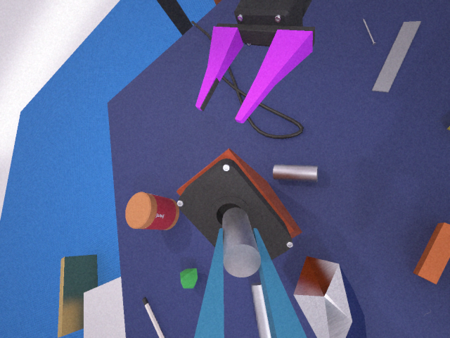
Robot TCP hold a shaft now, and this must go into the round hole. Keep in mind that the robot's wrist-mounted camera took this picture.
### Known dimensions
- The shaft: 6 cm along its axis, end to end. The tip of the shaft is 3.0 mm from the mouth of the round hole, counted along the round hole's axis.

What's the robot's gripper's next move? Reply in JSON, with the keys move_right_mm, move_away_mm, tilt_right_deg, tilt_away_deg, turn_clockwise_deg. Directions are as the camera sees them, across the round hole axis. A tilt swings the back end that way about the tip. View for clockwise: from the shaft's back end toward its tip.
{"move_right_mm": -5.1, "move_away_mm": -1.9, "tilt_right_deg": -4, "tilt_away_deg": 4, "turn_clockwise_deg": 0}
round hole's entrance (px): (230, 215)
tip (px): (235, 219)
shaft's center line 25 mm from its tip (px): (237, 233)
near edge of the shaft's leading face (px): (235, 207)
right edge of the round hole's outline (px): (243, 216)
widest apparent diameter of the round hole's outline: 27 px
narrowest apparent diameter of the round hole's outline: 24 px
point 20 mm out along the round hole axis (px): (229, 227)
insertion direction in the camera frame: [0.08, -0.30, 0.95]
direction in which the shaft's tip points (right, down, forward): [0.00, -0.23, 0.97]
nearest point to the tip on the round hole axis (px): (230, 217)
